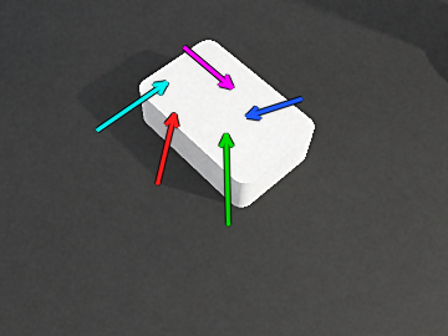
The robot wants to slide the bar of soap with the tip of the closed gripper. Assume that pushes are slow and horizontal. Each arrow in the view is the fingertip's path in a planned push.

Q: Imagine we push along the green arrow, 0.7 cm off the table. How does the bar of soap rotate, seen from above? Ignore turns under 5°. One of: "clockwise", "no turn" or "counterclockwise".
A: counterclockwise
